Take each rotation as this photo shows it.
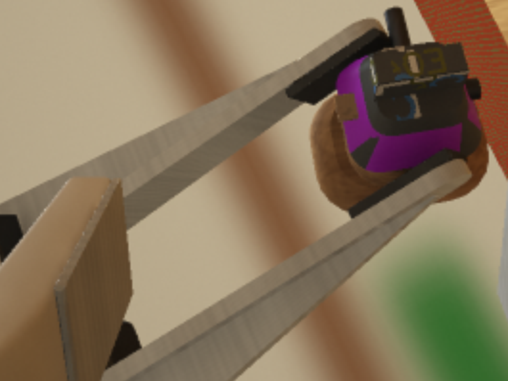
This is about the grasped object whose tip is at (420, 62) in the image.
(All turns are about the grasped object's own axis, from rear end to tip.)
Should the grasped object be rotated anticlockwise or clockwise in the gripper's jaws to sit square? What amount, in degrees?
anticlockwise, 17 degrees
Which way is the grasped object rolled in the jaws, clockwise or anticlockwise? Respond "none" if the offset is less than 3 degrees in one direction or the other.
clockwise
